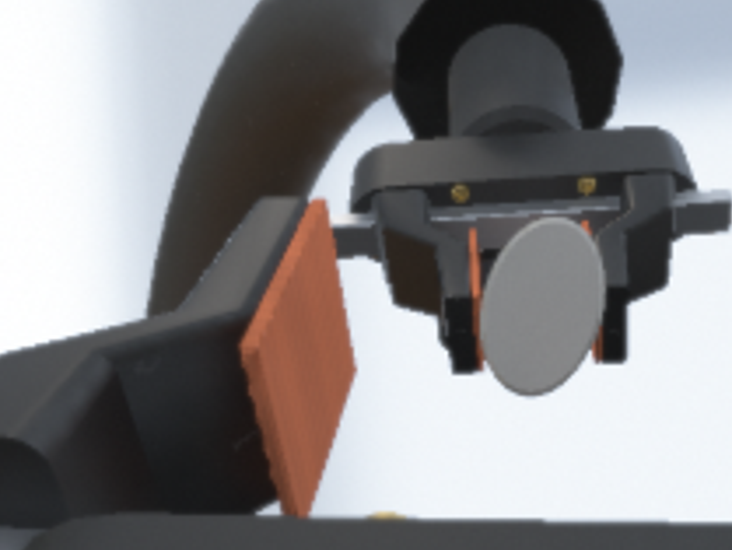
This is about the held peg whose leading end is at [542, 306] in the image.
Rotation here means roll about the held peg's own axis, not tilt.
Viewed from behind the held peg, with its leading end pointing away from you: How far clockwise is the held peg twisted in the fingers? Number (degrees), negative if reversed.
-18
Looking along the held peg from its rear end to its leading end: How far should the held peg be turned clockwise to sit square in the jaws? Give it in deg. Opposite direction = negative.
18
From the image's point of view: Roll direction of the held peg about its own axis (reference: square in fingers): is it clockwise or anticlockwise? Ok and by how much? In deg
Clockwise, 18°
